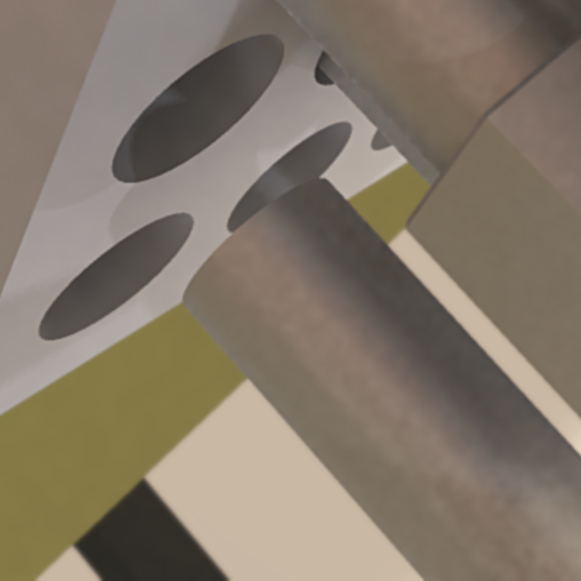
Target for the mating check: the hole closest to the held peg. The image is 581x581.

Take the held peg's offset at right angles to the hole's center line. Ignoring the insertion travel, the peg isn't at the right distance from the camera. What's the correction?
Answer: Bring it closer to the camera.
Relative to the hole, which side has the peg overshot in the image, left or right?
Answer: Left
